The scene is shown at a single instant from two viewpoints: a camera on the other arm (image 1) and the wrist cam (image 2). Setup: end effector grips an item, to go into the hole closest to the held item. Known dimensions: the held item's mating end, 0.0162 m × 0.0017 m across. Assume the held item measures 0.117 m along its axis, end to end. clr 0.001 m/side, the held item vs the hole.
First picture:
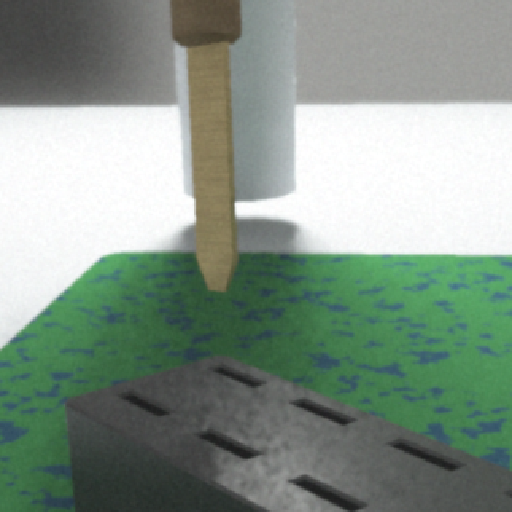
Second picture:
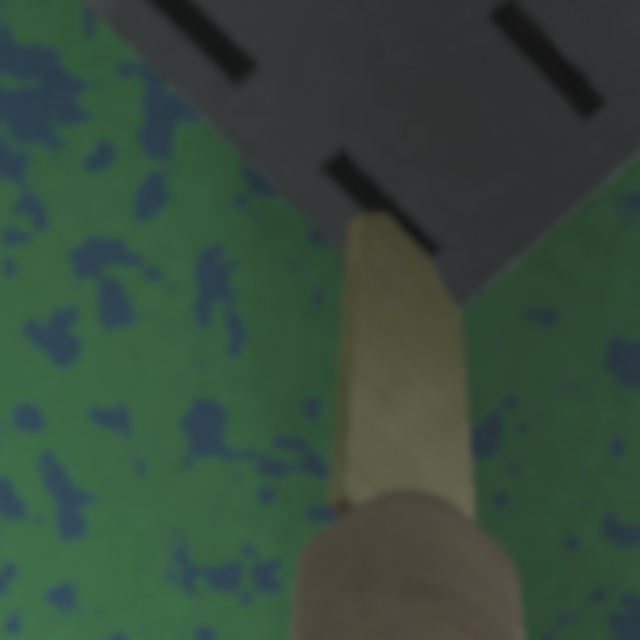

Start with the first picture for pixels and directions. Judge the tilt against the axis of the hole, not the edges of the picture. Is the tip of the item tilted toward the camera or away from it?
toward
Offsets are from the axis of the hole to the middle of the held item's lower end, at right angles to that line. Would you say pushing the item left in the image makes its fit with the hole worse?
Yes
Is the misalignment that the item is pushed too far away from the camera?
No
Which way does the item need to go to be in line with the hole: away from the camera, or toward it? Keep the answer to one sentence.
It needs to go away from the camera.
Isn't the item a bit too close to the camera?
Yes
